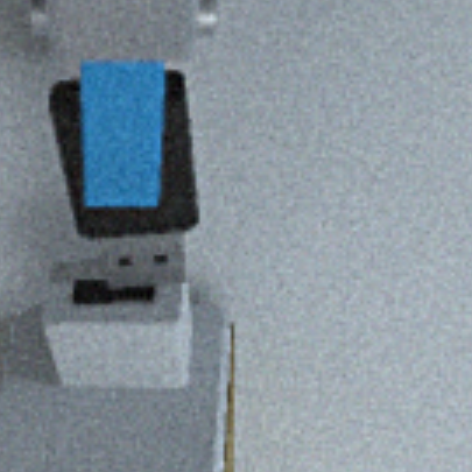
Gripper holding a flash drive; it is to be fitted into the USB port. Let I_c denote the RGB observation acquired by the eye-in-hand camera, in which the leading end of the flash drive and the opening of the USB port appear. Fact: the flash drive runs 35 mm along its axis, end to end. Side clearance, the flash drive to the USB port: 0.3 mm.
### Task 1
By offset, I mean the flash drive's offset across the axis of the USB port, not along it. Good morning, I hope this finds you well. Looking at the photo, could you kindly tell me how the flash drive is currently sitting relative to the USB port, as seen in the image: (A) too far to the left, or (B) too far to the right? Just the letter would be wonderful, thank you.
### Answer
B

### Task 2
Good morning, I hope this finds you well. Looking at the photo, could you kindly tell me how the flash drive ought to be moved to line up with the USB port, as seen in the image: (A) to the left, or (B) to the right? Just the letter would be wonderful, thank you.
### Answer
A

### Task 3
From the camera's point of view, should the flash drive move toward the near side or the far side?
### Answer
Toward the near side.

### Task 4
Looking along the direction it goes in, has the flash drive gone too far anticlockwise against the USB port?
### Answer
Yes

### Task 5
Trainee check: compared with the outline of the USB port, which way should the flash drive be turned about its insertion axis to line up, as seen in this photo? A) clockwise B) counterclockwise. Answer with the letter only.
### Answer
A
